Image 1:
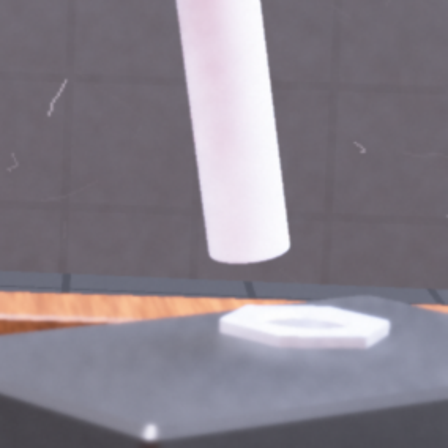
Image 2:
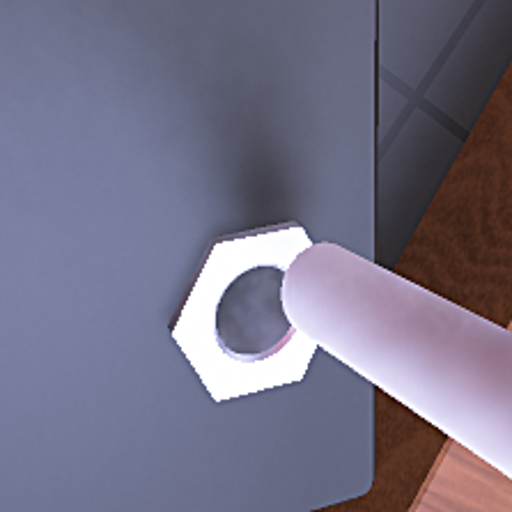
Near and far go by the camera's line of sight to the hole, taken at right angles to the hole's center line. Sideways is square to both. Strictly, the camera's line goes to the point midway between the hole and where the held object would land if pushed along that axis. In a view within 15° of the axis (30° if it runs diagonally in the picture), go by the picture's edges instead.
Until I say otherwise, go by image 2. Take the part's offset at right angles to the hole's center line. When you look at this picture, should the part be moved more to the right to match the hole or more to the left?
left
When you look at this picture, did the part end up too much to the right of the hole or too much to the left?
right
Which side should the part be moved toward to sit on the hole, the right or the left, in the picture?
left
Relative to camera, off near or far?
Near
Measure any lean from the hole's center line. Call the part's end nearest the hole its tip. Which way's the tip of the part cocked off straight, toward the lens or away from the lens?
Away
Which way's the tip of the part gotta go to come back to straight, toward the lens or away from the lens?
Toward
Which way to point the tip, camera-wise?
Toward the camera.
